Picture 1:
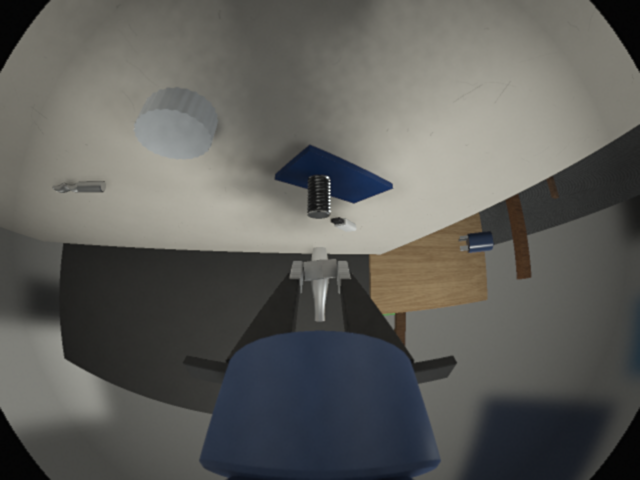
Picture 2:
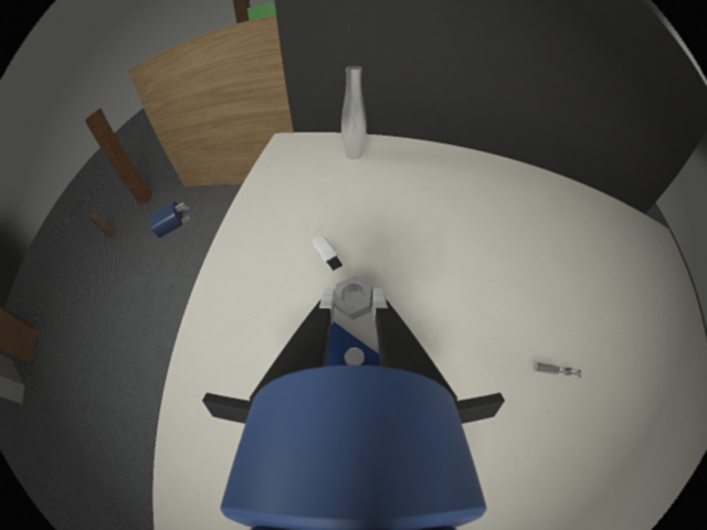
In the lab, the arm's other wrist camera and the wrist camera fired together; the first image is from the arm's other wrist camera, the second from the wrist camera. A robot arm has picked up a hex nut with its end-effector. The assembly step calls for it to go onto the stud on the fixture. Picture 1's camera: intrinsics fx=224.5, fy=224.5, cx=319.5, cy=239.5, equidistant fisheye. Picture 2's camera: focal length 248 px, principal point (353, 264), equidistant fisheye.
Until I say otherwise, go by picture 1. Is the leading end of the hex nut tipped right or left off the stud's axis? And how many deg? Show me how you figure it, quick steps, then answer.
Leading end at (318, 261)
10 mm back along its center line: (320, 274)
If it were straight, that would be at (318, 274)
The difference has a component of 1.4 px right
At about 1.26 px/mm, that's 1.4 / 1.26 = 1.1 mm
Its back end leans asin(1.1 / 10) = 6° that way, so its leading end points left
Answer: left, 6°
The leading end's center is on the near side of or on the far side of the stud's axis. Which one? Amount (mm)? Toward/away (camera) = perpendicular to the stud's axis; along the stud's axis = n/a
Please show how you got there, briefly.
Leading end at (318, 261), stud at (318, 215)
Gap along the axis ≈ 26.6 mm
Pushed straight on, it lands at (318, 229)
Its miss has a component of 14.0 px to the far side
Scale that way ≈ 0.38 px/mm
Offset = 14.0 / 0.38 = 36.8 mm
Answer: far side, 36.8 mm
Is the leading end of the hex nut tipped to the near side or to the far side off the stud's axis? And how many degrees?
0°
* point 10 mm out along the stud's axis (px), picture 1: (318, 230)
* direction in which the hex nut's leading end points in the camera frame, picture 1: [-0.11, -0.97, 0.21]
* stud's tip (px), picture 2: (354, 356)
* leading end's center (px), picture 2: (354, 301)
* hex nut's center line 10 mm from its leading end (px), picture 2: (353, 296)
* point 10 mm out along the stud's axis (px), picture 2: (354, 354)
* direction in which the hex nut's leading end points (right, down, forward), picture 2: [0.11, 0.51, 0.85]
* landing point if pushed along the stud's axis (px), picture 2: (354, 313)
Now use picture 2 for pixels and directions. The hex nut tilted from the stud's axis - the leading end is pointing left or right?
right
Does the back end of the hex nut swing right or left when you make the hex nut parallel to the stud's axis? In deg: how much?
right, 7°
